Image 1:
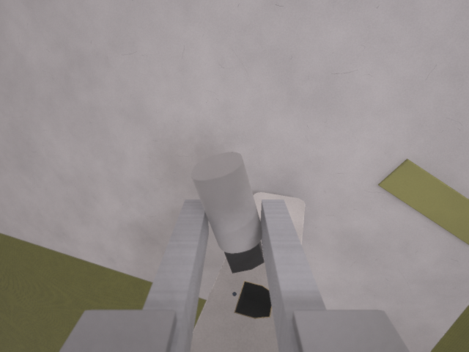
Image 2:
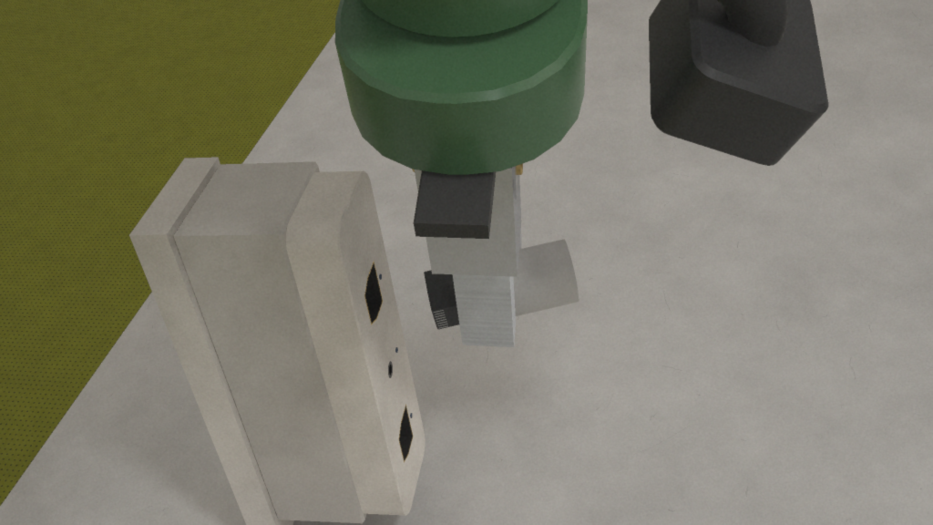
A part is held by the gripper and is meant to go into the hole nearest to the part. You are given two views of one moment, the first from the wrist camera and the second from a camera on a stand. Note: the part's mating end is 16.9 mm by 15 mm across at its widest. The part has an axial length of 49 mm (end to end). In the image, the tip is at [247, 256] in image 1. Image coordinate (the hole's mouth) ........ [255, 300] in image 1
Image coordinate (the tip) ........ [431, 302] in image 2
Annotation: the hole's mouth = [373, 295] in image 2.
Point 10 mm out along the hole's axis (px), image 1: [256, 285]
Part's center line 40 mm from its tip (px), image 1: [223, 185]
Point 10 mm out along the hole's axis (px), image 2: [401, 295]
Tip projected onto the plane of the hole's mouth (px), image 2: [382, 302]
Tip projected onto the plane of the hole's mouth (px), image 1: [246, 281]
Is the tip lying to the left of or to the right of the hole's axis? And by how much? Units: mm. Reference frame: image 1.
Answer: Left, 5.1 mm
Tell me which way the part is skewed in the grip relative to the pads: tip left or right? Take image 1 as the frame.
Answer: Right
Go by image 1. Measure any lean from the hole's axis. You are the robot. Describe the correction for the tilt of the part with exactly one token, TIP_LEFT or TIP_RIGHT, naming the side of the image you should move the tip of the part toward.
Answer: TIP_LEFT
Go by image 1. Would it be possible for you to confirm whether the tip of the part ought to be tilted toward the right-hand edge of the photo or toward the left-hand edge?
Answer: It ought to be tilted toward the left-hand edge.
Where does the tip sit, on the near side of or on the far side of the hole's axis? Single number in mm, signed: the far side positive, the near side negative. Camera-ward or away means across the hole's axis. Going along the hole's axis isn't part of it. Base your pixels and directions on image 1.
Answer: 9.8
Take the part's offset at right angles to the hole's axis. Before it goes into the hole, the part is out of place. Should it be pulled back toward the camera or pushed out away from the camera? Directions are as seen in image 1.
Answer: Pulled back
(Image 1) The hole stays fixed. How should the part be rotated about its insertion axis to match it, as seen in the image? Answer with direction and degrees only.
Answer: clockwise 18 degrees
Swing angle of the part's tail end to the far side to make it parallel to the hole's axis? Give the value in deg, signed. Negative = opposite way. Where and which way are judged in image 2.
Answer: -9
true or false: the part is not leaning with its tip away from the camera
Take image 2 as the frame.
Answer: true
